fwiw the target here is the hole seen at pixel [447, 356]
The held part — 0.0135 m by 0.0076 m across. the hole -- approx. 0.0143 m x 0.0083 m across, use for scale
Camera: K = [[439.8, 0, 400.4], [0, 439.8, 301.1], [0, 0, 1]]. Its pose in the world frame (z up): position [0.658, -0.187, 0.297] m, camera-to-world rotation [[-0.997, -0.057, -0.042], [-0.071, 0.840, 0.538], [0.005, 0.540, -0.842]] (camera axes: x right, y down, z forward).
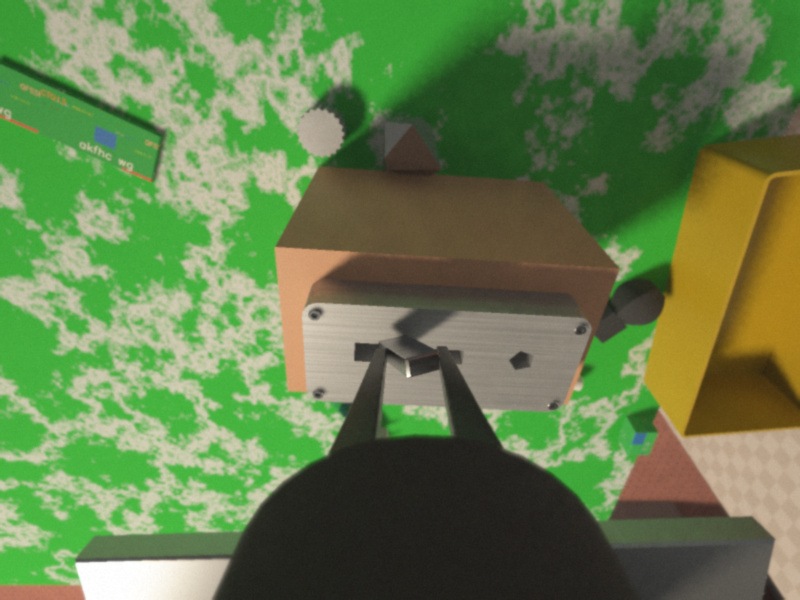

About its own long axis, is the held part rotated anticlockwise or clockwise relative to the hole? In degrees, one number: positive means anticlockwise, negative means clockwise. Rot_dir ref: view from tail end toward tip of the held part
7
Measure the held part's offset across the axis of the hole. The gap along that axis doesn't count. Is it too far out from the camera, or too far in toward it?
Too far in toward the camera, 11.8 mm.
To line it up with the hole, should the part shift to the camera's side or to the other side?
the other side
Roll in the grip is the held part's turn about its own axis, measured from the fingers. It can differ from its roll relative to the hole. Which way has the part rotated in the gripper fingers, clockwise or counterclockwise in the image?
Counterclockwise
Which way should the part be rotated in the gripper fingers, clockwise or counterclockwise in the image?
Clockwise
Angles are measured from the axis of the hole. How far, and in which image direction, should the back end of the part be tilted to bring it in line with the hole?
23° to the left
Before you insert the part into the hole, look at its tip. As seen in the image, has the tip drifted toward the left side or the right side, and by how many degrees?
The left side, 23 degrees
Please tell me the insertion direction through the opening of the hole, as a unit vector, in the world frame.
[0.00, 0.00, -1.00]
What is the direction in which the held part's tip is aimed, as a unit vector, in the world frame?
[0.34, 0.41, -0.85]
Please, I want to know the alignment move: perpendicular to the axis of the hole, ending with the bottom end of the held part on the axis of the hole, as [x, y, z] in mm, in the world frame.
[-24.9, 8.2, 0.0]
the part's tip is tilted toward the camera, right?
no
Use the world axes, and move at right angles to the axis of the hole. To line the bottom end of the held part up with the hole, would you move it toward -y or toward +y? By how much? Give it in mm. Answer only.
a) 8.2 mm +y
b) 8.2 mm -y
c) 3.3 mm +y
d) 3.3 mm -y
a
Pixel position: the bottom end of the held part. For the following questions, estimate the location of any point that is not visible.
[393, 345]
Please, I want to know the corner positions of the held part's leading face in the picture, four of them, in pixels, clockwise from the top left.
[379, 341], [405, 335], [407, 349], [381, 355]
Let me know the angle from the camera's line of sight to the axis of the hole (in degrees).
40°
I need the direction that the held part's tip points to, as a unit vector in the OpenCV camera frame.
[-0.37, -0.13, 0.92]
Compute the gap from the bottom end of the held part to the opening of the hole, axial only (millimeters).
4.4 mm
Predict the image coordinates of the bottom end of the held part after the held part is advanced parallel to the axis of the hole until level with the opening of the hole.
[393, 339]
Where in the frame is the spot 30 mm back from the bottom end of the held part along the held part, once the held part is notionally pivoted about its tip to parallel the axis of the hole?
[392, 396]
